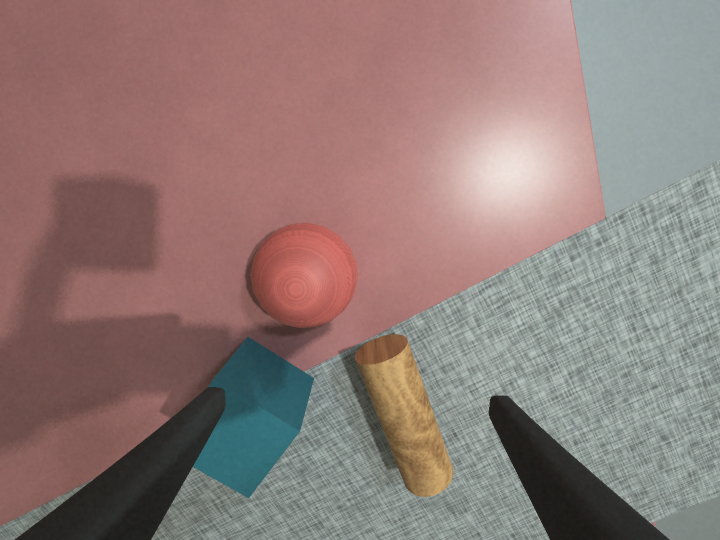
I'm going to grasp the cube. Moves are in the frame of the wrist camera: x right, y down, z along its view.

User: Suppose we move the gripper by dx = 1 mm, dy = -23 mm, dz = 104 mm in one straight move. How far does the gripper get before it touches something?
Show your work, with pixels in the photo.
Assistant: Path of the gripper's tip: (357, 401) to (360, 294)
Height above the table: 112 mm to 6 mm
After 82 mm, a finger hits the dome at (286, 300).
Answer: About 82 mm
